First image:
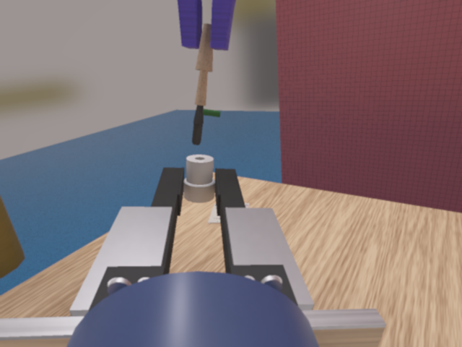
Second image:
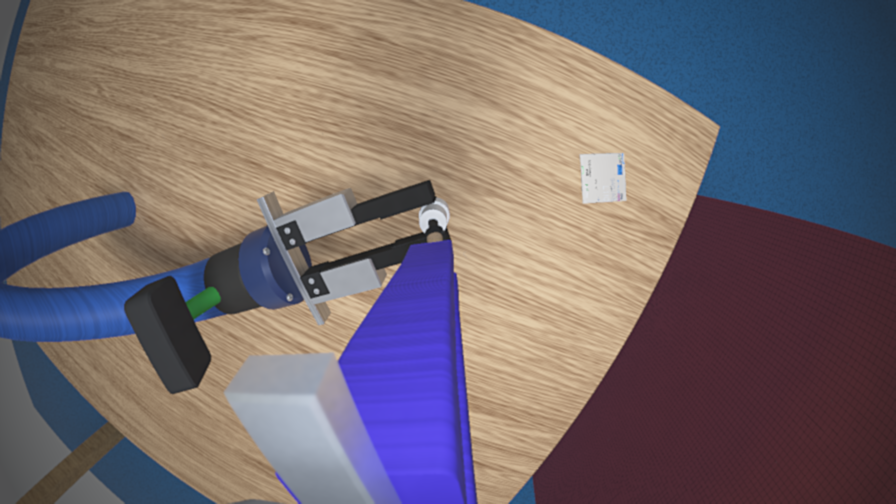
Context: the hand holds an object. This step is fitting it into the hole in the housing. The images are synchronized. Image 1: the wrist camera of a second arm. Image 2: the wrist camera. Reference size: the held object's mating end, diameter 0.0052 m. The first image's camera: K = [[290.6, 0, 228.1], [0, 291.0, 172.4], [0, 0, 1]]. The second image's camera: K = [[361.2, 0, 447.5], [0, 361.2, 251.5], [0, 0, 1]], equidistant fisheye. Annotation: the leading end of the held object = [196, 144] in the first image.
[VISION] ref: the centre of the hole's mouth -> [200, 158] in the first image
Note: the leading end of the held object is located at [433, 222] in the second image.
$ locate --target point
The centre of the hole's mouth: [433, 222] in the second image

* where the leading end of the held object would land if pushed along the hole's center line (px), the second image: [433, 218]
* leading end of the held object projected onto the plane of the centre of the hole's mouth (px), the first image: [195, 157]
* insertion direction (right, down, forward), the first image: [-0.05, 0.94, 0.33]
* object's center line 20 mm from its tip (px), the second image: [434, 237]

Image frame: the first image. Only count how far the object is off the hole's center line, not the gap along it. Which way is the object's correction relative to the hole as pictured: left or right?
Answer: Right
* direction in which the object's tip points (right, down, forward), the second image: [-0.07, -0.43, 0.90]
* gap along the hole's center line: 8 mm

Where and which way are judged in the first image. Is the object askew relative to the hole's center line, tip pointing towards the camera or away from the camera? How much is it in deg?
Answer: towards, 3°

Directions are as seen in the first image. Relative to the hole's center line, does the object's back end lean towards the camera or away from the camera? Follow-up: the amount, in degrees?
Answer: away, 3°

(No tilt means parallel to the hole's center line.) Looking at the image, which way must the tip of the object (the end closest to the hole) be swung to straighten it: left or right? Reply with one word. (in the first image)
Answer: right

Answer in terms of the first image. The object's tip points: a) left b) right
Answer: a

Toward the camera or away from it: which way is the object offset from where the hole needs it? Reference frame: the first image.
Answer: Away

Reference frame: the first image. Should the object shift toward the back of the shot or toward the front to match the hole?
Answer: Toward the front
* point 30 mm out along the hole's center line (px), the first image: [201, 104]
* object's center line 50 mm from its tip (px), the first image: [205, 50]
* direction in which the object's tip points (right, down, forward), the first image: [-0.13, 0.96, 0.26]

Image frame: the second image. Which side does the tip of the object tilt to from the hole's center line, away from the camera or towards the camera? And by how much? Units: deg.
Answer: towards, 3°

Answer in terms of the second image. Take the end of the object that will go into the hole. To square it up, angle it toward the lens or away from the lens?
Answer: Away from the lens

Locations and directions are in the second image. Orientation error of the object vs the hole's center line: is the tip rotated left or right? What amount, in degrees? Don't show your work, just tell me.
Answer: left, 5°
